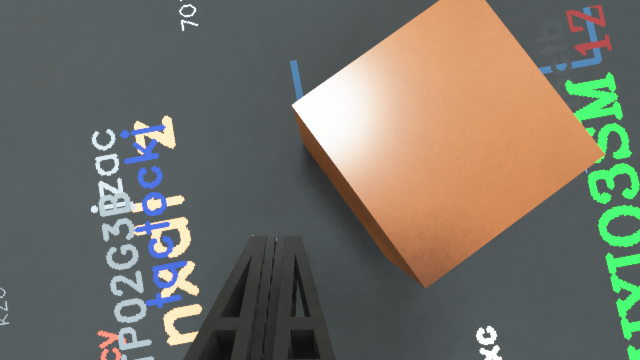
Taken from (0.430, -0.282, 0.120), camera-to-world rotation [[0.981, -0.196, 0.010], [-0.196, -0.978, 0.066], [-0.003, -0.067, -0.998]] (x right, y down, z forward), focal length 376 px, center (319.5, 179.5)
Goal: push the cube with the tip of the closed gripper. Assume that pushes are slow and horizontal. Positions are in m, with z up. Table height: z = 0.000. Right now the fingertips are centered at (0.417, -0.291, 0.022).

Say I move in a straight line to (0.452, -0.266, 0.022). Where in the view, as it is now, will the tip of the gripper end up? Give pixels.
(393, 128)

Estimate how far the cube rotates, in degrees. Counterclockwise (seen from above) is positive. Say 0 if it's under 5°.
-15

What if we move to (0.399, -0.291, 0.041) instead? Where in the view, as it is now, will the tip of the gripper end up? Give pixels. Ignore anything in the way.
(180, 276)

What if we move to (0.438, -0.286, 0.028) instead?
(356, 213)

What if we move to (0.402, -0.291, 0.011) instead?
(232, 253)

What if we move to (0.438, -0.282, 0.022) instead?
(350, 198)
